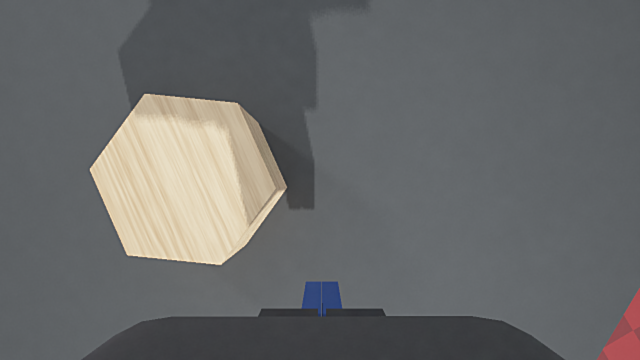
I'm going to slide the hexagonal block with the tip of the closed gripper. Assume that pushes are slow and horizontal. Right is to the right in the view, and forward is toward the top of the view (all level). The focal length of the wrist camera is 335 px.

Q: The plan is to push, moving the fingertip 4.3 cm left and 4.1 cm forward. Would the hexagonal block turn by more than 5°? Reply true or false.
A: false

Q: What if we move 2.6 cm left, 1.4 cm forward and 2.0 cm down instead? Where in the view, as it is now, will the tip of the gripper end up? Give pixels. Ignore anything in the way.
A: (264, 261)

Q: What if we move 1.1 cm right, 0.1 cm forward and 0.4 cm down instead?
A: (349, 302)

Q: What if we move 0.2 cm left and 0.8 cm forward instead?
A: (317, 287)

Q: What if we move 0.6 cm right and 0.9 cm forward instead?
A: (338, 285)
